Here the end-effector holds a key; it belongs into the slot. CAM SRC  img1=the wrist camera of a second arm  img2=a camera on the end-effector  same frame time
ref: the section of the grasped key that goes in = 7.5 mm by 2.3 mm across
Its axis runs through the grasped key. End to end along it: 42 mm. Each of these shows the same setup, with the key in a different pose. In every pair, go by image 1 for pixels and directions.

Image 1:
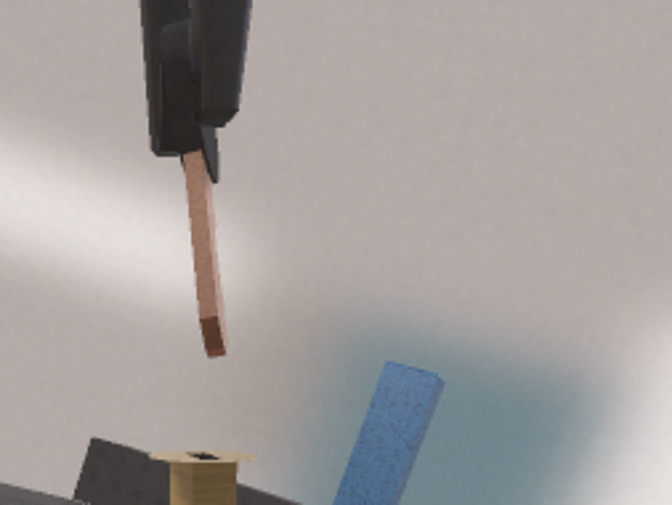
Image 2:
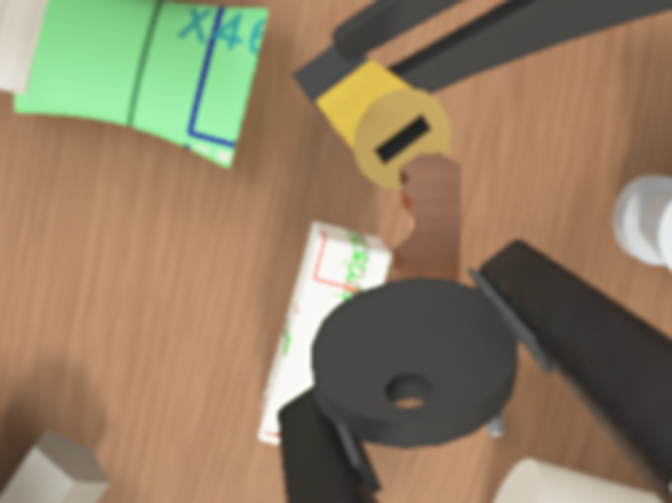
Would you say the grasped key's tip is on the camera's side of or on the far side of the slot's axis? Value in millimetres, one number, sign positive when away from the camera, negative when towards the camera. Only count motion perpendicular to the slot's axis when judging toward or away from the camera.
0.3
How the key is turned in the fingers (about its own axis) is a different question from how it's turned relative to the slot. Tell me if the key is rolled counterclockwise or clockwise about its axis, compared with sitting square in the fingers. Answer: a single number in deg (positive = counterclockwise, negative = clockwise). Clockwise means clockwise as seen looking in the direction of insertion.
-26
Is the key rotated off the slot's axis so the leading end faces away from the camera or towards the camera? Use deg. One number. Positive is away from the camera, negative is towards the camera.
-24
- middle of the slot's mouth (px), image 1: (202, 456)

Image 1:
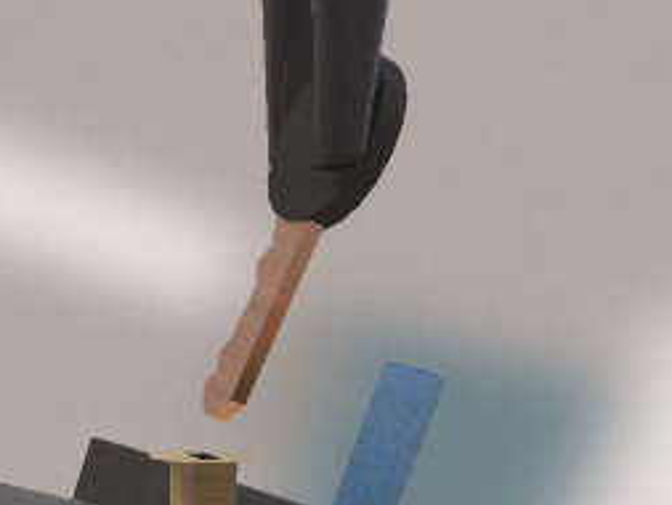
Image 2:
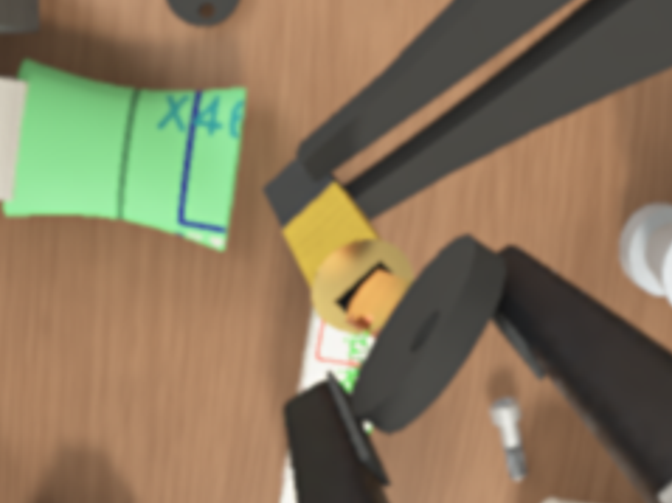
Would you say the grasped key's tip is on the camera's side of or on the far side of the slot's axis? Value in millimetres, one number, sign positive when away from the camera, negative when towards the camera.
0.7
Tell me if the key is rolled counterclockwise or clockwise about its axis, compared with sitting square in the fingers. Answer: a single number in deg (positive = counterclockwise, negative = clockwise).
21
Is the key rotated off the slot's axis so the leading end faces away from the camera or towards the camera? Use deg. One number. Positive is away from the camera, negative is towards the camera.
4
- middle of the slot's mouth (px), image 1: (202, 456)

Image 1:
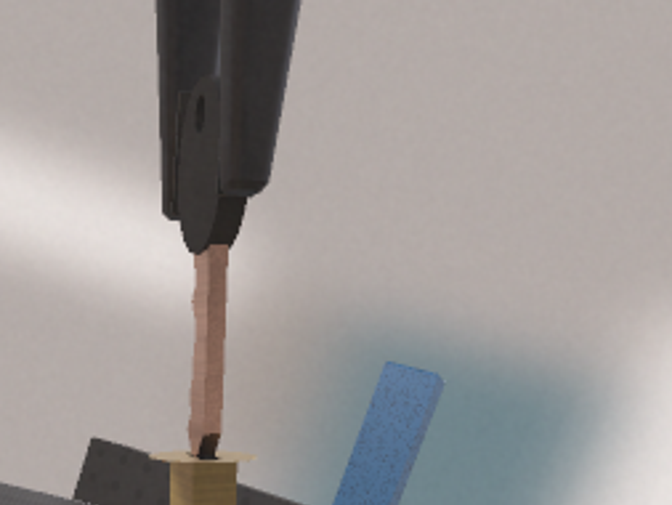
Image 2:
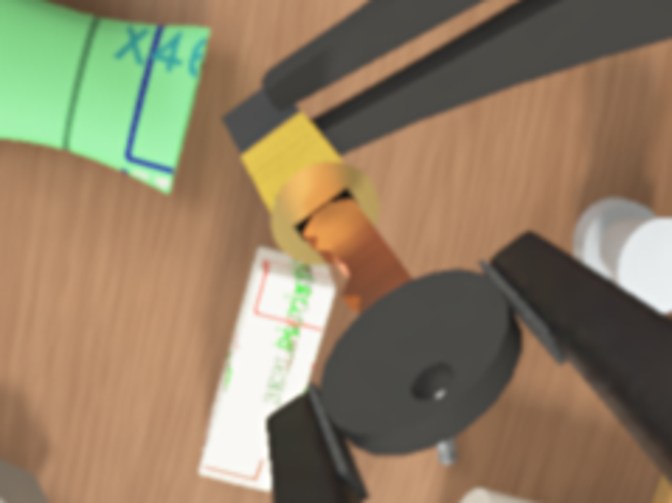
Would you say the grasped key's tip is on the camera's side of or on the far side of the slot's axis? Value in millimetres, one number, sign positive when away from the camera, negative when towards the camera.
0.0
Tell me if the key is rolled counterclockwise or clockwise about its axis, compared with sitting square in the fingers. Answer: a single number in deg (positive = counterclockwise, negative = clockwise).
0
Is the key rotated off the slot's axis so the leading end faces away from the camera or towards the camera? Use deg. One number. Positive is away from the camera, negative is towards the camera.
0
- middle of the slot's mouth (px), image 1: (202, 456)

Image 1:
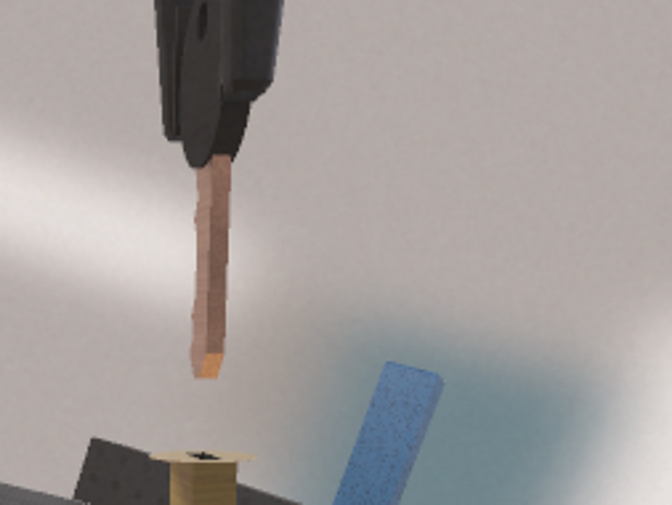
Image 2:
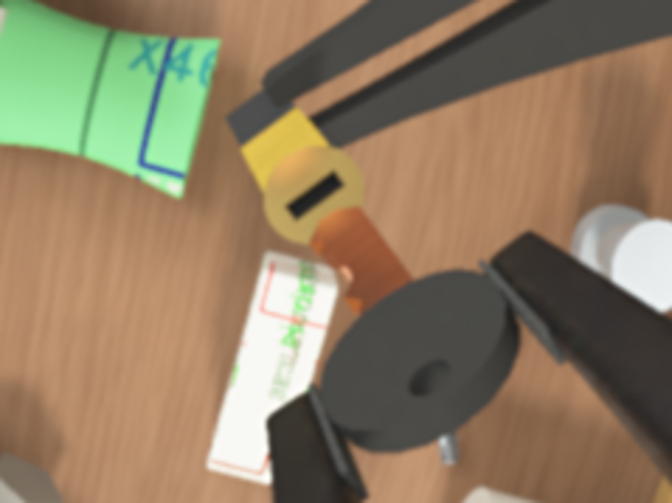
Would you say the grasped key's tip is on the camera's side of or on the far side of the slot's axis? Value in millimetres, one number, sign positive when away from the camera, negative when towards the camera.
0.0
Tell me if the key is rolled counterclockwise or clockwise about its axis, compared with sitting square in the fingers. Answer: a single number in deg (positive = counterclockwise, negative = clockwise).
0
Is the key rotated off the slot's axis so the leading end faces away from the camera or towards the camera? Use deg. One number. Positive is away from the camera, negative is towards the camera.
0
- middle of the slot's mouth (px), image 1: (202, 456)

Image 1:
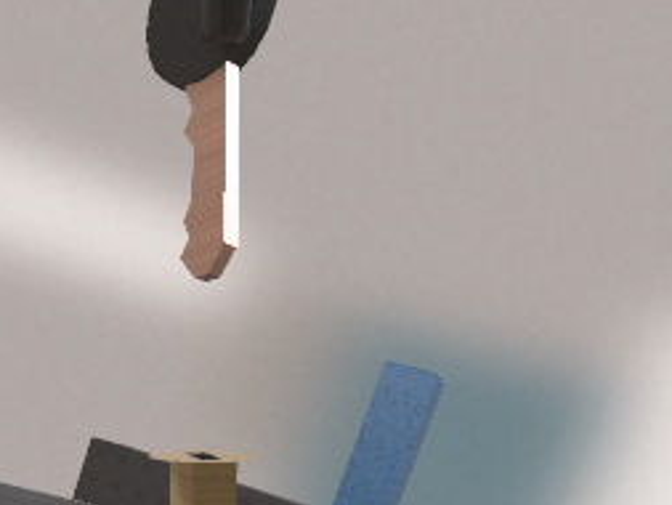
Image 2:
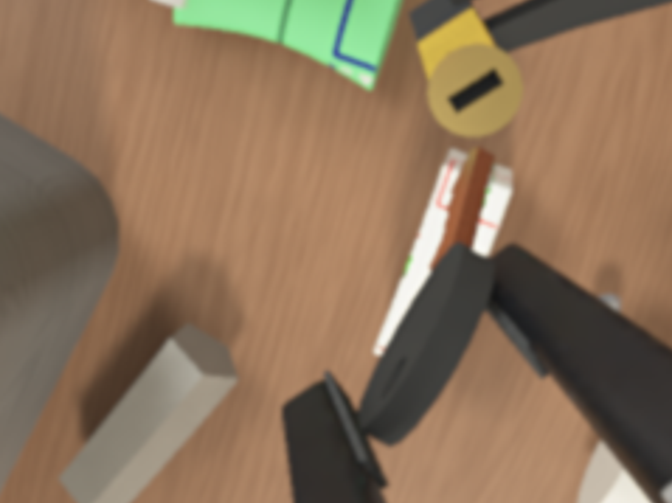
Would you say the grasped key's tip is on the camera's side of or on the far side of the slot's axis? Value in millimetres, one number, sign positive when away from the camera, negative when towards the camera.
3.3
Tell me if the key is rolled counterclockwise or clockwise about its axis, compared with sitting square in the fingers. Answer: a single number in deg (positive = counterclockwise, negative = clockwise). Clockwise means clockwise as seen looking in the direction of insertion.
30
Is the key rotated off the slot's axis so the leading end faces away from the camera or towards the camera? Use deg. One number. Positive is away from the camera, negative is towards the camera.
-16
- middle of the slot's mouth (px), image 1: (202, 456)
